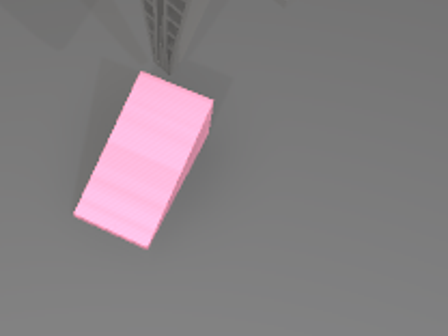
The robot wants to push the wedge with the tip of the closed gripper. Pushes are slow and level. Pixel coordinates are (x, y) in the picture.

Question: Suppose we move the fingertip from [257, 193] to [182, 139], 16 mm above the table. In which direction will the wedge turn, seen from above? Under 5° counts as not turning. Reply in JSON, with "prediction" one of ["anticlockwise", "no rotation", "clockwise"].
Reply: {"prediction": "anticlockwise"}
